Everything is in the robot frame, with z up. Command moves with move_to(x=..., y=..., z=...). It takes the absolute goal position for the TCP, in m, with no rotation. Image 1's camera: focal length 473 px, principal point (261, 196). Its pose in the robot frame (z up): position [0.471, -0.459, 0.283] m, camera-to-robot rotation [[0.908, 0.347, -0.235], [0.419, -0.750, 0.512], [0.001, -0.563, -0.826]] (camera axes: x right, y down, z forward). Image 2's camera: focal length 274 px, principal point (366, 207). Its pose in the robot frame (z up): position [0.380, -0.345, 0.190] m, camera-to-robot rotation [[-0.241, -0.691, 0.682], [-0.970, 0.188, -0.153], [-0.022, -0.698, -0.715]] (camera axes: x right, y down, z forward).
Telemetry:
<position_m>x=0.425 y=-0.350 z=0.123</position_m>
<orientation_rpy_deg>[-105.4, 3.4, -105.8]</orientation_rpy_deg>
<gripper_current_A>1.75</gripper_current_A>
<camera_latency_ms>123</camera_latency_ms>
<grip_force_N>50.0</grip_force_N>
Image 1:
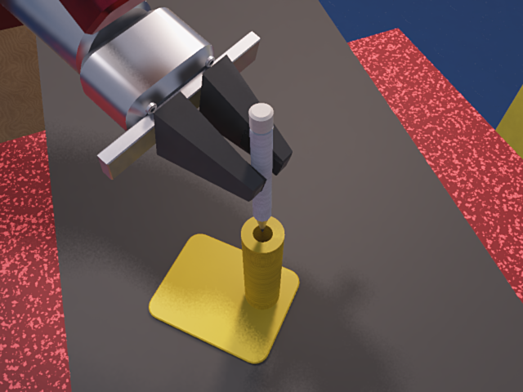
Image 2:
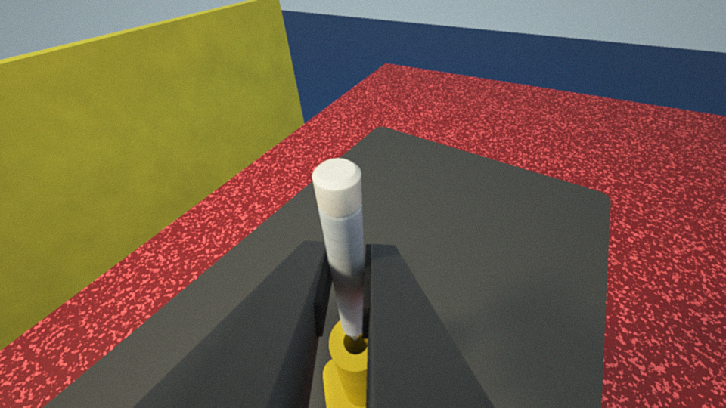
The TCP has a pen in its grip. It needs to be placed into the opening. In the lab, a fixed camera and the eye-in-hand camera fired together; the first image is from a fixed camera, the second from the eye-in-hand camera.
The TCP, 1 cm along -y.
move_to(x=0.425, y=-0.360, z=0.123)
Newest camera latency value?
123 ms
